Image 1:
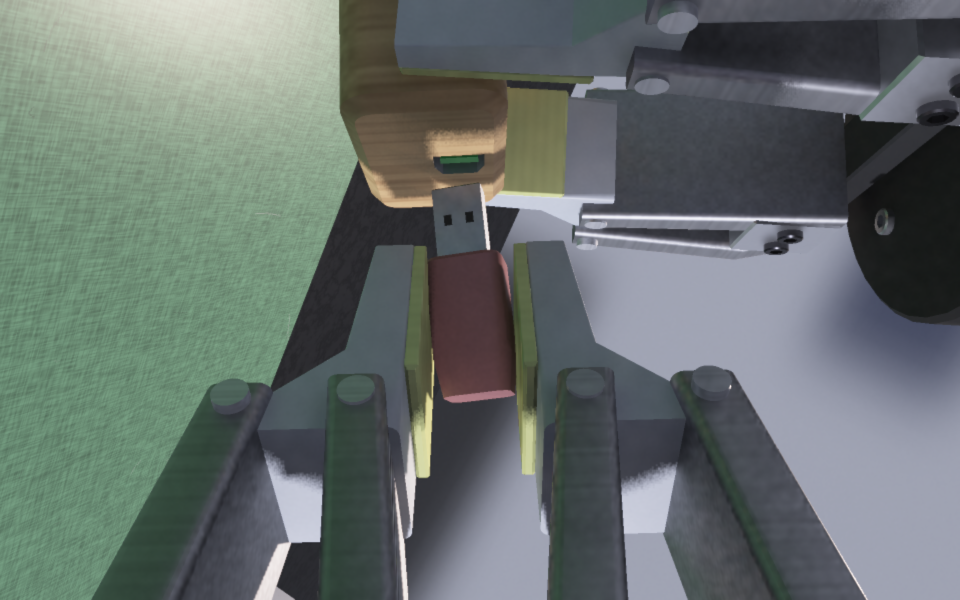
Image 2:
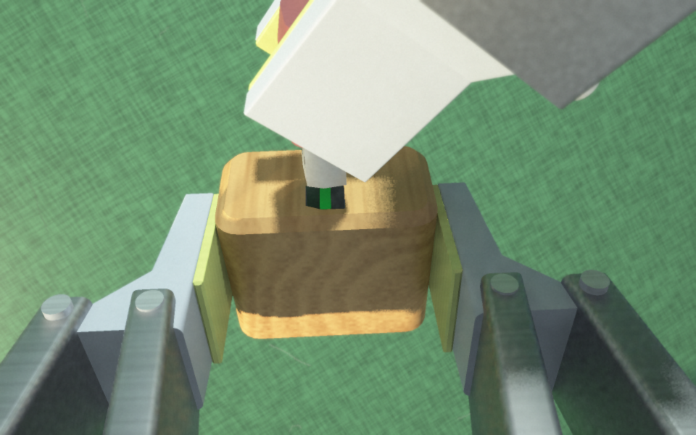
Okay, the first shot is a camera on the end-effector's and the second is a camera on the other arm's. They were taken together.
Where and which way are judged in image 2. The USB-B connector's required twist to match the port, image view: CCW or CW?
CW
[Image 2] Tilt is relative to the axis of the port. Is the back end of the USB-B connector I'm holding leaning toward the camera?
Yes.
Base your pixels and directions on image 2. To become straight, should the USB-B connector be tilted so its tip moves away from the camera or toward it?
It should be tilted so its tip moves toward the camera.
